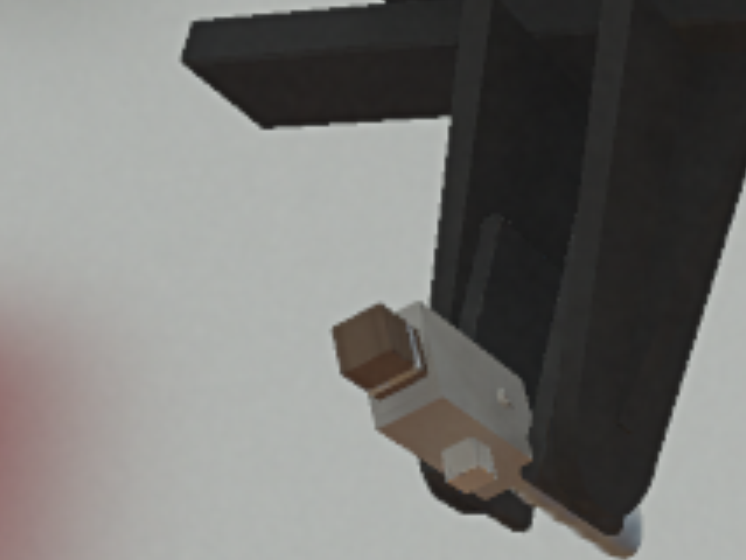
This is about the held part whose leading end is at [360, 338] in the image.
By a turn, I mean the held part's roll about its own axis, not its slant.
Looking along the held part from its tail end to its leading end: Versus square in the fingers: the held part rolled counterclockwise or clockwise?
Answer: clockwise
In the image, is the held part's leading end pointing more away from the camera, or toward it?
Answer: toward
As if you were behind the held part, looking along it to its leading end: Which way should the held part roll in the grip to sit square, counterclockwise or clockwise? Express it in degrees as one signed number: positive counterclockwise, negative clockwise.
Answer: +28
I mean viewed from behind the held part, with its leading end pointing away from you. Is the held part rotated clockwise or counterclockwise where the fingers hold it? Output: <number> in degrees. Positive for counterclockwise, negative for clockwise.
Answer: -28
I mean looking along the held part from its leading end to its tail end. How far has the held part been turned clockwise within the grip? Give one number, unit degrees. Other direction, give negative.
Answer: -28
